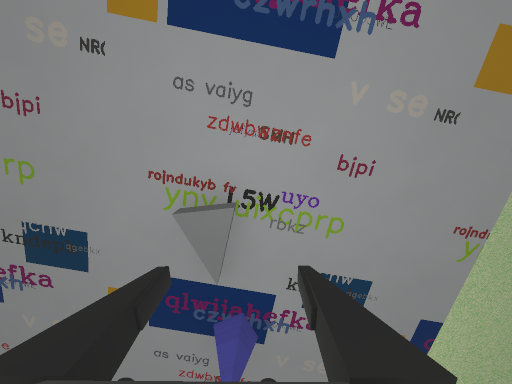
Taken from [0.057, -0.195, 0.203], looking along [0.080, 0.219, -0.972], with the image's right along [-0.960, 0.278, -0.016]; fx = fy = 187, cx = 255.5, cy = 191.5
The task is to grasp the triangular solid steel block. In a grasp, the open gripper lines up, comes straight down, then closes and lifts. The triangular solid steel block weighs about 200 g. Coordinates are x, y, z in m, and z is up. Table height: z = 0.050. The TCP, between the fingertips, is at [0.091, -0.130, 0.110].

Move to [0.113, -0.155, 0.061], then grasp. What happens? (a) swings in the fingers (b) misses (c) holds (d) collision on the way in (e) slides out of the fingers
c

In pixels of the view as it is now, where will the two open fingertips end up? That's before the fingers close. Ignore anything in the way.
[161, 216] and [251, 214]

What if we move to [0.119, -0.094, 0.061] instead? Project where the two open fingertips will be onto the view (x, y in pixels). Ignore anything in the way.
[182, 280] and [265, 280]

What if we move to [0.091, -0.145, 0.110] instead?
[161, 253] and [291, 252]

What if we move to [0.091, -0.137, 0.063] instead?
[193, 229] and [283, 228]

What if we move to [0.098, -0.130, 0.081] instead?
[180, 250] and [279, 249]
